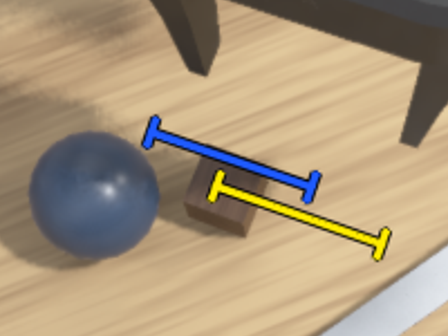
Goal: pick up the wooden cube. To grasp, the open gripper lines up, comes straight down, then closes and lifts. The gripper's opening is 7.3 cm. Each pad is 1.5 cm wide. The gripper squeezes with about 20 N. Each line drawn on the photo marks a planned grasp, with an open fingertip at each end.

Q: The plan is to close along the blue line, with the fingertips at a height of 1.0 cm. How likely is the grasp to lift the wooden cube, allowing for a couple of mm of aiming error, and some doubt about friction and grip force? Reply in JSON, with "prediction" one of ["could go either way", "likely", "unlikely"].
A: {"prediction": "likely"}
